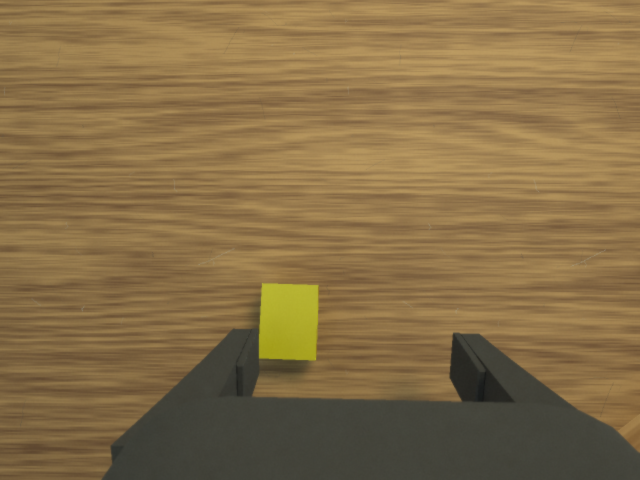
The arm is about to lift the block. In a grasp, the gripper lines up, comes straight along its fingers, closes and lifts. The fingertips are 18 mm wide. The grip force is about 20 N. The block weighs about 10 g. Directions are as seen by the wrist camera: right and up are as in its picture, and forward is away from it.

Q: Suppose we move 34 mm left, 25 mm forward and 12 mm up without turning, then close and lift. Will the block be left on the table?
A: No

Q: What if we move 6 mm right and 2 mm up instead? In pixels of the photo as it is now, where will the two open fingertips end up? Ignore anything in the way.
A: [275, 344] and [466, 348]

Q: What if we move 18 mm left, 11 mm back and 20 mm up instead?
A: [200, 299] and [407, 303]

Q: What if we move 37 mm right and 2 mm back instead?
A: [360, 352] and [556, 356]

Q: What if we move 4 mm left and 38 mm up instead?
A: [248, 245] and [439, 248]

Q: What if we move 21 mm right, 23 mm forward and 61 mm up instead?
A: [317, 190] and [485, 192]

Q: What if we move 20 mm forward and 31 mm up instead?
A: [266, 261] and [435, 264]
